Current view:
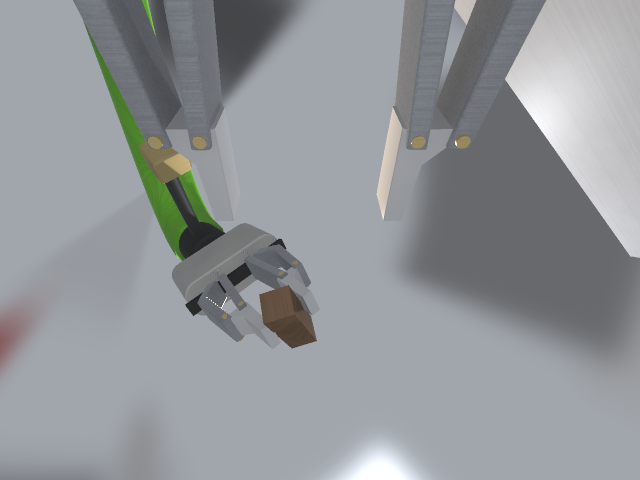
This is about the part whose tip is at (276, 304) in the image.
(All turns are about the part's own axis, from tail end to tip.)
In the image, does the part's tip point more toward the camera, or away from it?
Toward

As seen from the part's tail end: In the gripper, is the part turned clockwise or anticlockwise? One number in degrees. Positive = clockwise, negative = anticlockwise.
-29.2
